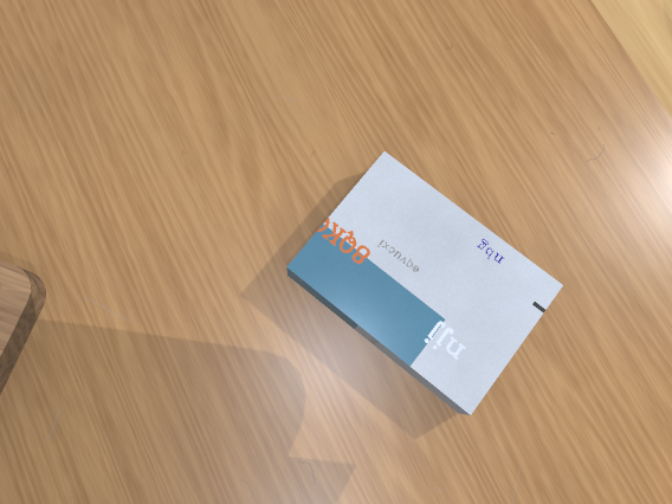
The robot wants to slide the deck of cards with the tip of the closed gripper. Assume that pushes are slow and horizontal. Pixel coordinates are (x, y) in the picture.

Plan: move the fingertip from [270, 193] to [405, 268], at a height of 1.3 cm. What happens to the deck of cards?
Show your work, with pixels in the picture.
In the picture, it goes mostly right.
The center of mass is at [420, 280].
The push's line passes through the center of mass.
Pushing right, through the center of mass, slides it with almost no turn.
Answer: It slides along with almost no turn.
